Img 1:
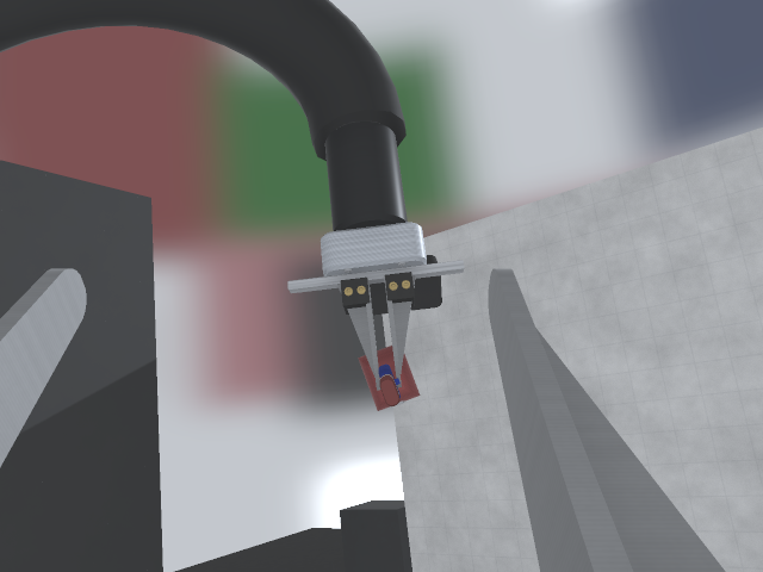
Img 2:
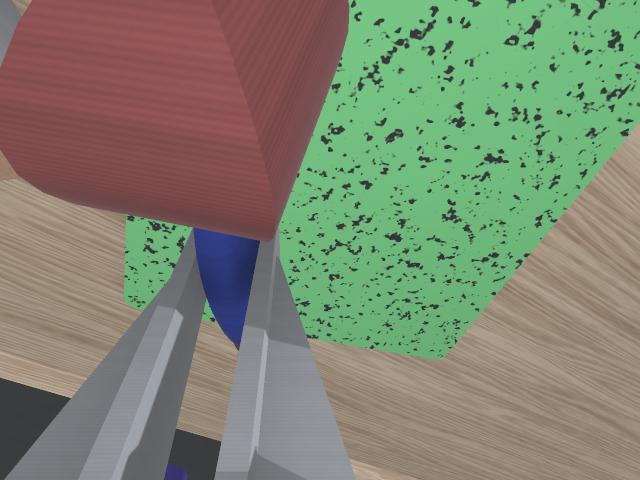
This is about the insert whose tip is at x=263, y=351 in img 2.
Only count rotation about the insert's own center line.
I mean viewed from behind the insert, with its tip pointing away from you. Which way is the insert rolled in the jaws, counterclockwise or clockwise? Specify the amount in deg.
Clockwise, 14 degrees
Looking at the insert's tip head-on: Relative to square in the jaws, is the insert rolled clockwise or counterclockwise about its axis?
Counterclockwise
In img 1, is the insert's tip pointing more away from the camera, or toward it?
Toward
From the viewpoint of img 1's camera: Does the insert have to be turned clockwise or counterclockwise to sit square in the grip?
Clockwise
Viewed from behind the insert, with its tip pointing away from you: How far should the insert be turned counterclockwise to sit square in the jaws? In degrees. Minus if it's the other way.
14
